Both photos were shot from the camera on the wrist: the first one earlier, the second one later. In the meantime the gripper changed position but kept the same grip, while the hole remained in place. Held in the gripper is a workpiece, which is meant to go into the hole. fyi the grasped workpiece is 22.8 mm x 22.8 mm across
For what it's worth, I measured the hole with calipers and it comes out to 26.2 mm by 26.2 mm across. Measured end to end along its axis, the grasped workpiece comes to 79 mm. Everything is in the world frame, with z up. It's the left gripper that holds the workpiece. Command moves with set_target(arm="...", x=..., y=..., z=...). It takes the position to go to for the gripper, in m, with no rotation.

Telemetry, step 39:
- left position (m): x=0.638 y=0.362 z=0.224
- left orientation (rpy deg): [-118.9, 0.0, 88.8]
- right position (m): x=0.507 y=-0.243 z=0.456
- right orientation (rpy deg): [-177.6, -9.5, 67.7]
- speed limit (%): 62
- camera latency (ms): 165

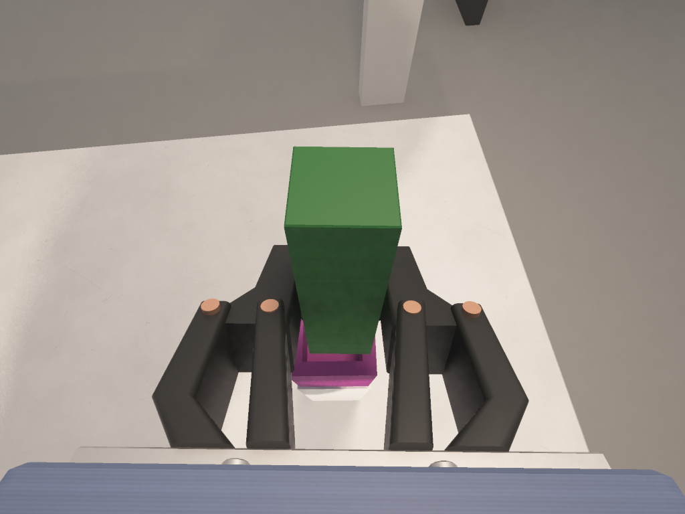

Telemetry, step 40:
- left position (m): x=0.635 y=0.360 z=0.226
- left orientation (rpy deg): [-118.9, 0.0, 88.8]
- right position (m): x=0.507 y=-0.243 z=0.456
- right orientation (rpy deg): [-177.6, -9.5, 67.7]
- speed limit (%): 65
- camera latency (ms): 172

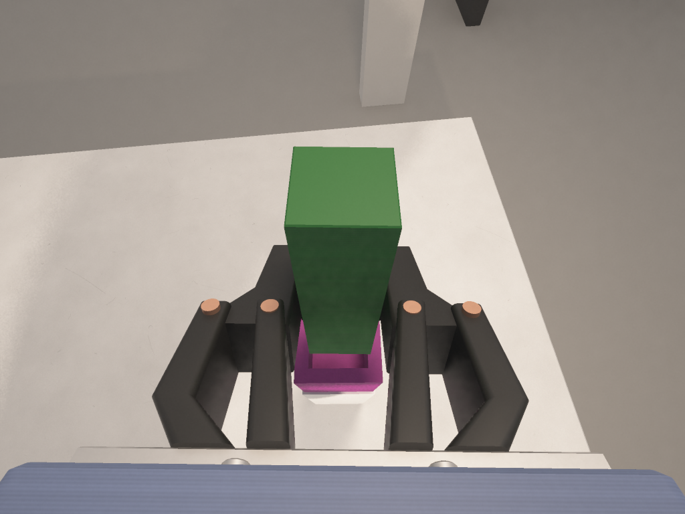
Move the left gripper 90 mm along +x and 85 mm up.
set_target(arm="left", x=0.725, y=0.360, z=0.311)
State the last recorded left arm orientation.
[-118.9, 0.0, 88.8]
